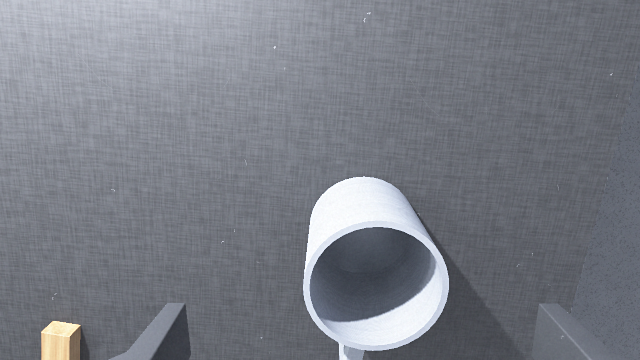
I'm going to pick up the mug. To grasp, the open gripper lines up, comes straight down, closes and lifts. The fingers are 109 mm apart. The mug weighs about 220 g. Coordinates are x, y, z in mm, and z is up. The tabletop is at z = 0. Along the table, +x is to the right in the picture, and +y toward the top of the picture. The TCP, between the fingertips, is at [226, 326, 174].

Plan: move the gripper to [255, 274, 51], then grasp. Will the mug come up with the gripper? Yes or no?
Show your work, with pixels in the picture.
Open fingertips: [302, 281] and [473, 281]
Their height above the table: 51 mm
Way in: clear.
The fingers overlap it by 37 mm from their tips.
Width at the pads: 76 mm
Once gripped, the pads press on it about 10° from head-on.
Weight: about 220 g
Center of mass: [364, 256], 11 mm horizontally from the middle of where it's gripped
The pads can hold that.
Answer: Yes

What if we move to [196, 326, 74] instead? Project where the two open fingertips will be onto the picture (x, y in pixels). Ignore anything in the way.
[194, 217] and [391, 217]

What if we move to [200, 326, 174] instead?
[108, 328] and [452, 329]

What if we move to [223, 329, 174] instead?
[179, 322] and [528, 322]

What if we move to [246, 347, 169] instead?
[250, 261] and [599, 261]

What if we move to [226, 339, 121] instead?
[226, 228] and [478, 228]

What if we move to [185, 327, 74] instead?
[174, 216] and [370, 215]
